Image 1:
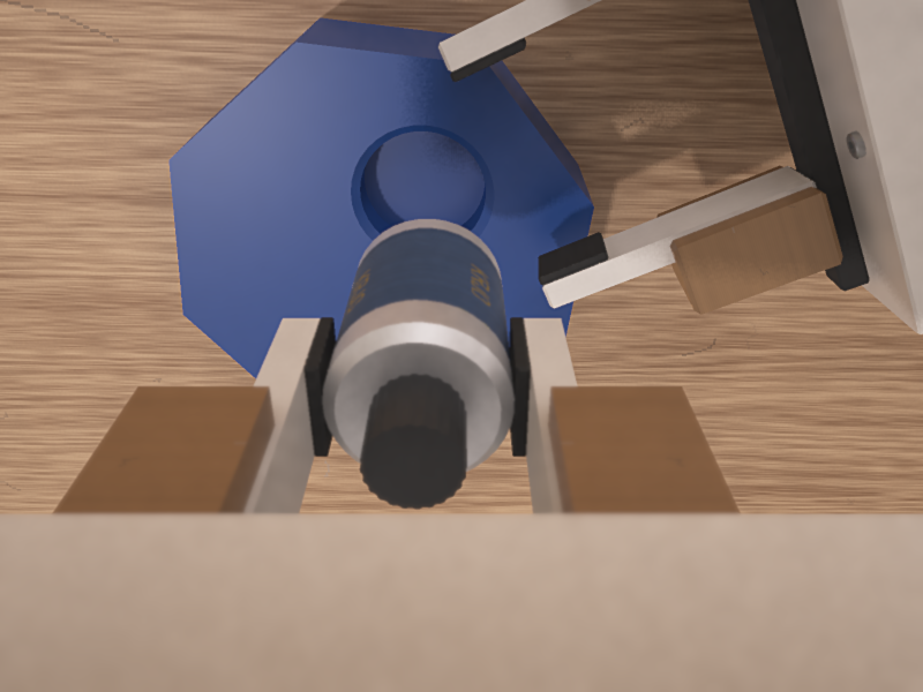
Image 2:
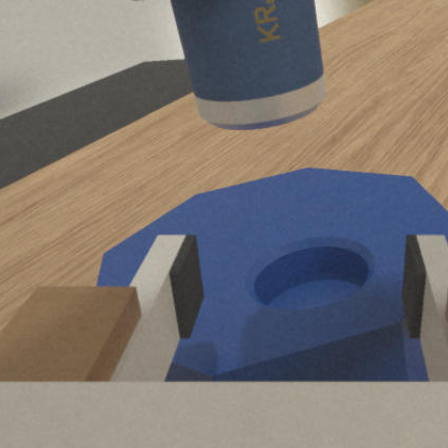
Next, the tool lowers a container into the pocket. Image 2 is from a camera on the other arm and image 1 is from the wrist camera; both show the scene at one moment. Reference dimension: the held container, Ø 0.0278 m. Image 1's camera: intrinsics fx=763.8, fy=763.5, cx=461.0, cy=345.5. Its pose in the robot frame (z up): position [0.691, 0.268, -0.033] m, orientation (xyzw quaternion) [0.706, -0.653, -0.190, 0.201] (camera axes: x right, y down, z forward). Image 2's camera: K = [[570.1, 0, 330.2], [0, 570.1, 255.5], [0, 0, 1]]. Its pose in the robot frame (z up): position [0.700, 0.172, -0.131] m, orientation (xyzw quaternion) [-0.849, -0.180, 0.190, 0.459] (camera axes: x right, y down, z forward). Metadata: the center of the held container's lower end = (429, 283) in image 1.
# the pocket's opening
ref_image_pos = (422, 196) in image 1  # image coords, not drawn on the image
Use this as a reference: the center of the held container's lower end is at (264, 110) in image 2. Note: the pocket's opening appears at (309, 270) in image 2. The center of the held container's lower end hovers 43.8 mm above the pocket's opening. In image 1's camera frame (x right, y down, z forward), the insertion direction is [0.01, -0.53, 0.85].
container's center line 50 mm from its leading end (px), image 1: (415, 441)
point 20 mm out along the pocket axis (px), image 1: (418, 230)
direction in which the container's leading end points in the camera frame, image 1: [0.00, -0.50, 0.87]
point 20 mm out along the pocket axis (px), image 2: (295, 201)
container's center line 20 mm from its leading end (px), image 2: (245, 13)
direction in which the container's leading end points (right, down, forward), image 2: [0.12, 0.84, 0.53]
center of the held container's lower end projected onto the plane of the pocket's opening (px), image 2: (301, 276)
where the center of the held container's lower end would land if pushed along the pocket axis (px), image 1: (436, 199)
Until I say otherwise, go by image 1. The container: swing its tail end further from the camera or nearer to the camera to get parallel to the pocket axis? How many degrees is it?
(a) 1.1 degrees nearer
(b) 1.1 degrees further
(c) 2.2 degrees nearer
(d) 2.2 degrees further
d
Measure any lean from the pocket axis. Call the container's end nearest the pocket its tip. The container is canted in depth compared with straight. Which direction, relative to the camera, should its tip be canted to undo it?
Toward the camera
